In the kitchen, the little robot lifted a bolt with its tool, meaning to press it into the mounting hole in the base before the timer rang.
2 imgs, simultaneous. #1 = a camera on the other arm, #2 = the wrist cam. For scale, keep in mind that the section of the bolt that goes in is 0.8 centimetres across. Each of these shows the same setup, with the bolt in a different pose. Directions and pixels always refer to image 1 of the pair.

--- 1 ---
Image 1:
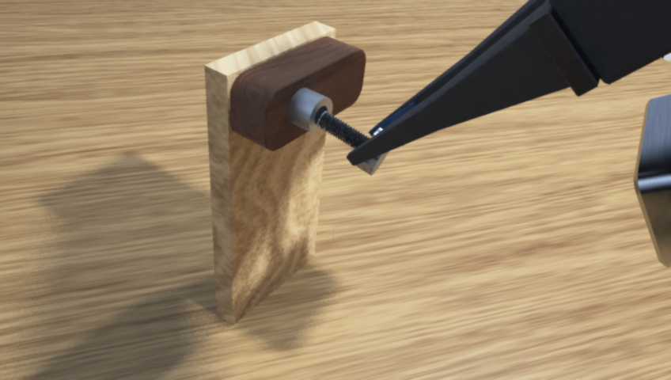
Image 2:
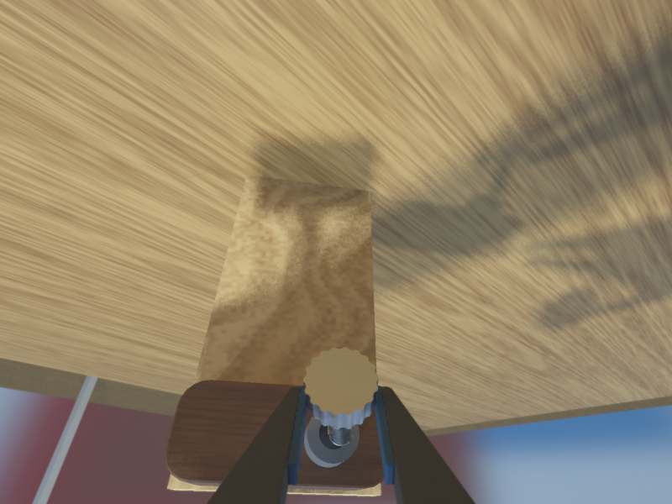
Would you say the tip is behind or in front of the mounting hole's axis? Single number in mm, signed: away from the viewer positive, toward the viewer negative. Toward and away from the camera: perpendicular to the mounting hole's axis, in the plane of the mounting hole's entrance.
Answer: -2
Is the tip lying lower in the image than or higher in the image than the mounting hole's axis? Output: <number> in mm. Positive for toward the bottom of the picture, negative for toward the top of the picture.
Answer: 1
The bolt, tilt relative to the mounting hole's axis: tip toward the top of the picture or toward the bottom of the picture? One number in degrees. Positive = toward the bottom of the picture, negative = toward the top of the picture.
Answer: -7

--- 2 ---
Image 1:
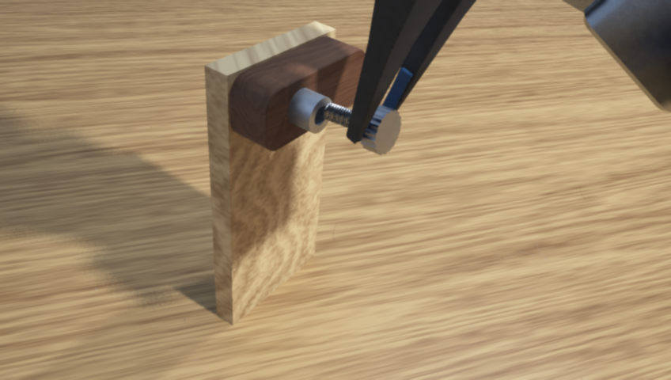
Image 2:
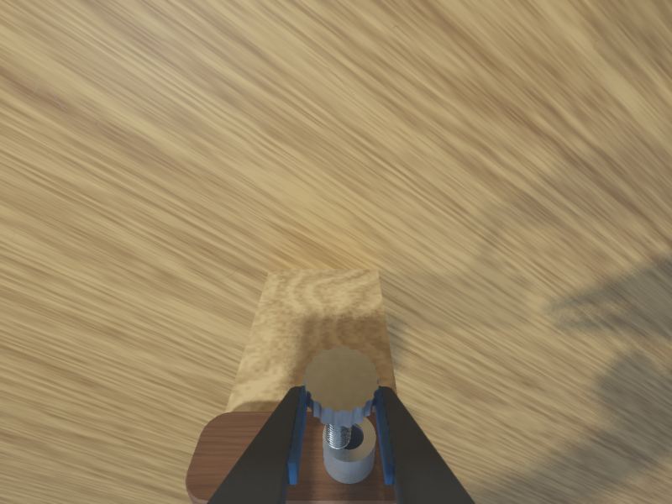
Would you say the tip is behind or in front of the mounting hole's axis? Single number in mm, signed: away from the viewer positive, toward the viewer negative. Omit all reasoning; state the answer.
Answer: 2
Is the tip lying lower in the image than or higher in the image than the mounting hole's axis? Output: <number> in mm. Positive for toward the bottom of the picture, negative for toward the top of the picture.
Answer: -3
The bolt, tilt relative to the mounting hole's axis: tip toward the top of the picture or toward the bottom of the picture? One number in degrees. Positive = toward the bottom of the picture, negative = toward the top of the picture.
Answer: 4

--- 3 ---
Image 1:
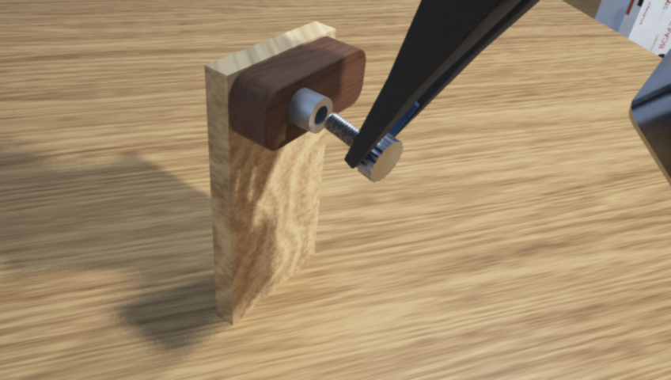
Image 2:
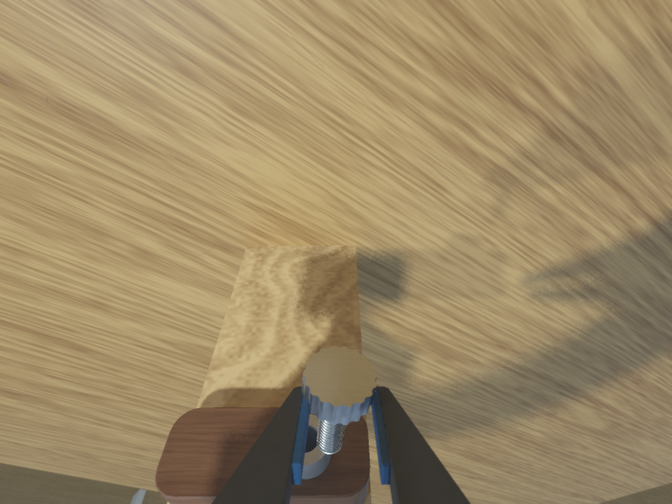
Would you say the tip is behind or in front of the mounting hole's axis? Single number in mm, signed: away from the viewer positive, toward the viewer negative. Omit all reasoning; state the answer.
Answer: -10
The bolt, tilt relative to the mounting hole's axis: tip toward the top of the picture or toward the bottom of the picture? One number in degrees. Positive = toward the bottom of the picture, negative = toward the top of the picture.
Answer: -10
